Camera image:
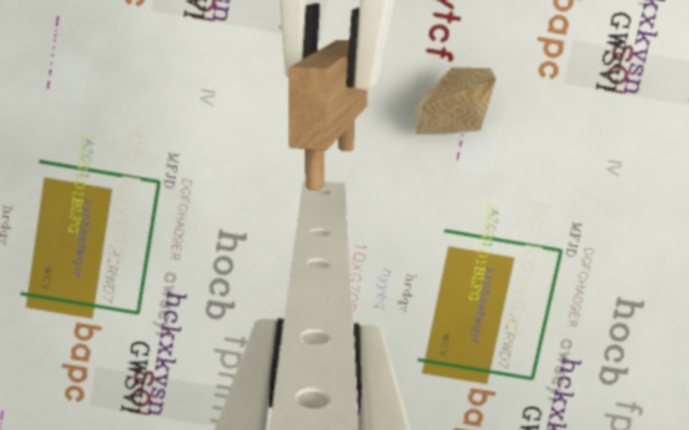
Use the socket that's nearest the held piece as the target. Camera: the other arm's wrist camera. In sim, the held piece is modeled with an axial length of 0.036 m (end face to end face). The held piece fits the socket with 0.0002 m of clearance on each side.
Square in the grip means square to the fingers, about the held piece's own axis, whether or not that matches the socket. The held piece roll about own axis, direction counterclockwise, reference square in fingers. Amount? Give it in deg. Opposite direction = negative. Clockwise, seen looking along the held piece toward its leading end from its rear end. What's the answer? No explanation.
3
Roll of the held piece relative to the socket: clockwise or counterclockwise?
clockwise
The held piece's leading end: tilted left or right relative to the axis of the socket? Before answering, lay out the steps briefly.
Leading end at (331, 167)
30 mm back along its center line: (332, 71)
If it were straight, that would be at (336, 70)
The difference has a component of 4.3 px left
At about 3.36 px/mm, that's 4.3 / 3.36 = 1.3 mm
Its rear end leans asin(1.3 / 30) = 2° that way, so its leading end points right
Final answer: right
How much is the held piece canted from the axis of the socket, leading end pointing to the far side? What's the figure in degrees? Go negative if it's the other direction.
2
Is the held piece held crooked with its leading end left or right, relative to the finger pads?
right
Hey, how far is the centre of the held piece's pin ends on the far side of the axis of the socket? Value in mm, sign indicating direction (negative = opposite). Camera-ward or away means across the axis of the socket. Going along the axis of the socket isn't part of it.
-6.2
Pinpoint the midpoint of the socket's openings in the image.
(321, 210)
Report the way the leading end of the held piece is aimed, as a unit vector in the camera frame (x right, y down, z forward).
[0.01, 0.97, 0.24]
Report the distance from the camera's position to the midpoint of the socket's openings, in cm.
24.4 cm
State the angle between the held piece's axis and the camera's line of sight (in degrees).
72°
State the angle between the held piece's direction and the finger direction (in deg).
3°
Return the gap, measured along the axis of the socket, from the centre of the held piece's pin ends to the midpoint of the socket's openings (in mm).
16.2 mm
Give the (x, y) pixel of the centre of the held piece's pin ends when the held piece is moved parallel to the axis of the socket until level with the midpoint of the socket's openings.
(329, 217)
